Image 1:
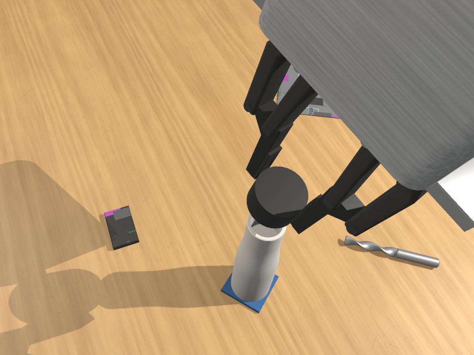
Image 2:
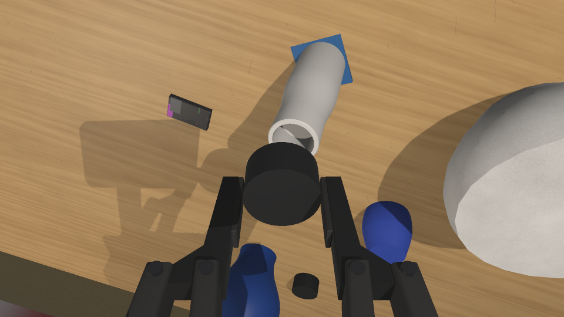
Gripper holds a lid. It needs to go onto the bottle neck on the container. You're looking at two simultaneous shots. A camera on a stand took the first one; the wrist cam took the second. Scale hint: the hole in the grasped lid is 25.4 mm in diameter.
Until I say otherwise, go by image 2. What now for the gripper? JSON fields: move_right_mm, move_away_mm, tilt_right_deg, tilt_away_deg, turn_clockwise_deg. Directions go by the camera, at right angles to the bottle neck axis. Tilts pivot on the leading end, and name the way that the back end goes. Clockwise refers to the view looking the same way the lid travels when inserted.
{"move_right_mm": 0.0, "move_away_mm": -0.1, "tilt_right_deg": -13, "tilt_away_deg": 4, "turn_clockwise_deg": 0}
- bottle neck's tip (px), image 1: (266, 223)
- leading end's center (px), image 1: (271, 203)
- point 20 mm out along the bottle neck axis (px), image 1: (271, 205)
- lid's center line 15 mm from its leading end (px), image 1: (280, 192)
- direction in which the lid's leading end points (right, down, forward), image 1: [-0.25, 0.43, 0.87]
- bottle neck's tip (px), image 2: (292, 142)
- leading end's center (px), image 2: (282, 170)
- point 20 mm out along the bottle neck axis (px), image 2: (282, 168)
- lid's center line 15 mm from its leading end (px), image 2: (282, 195)
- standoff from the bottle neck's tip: 21.4 mm
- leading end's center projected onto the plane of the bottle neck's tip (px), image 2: (292, 142)
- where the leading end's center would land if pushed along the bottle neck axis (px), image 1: (266, 223)
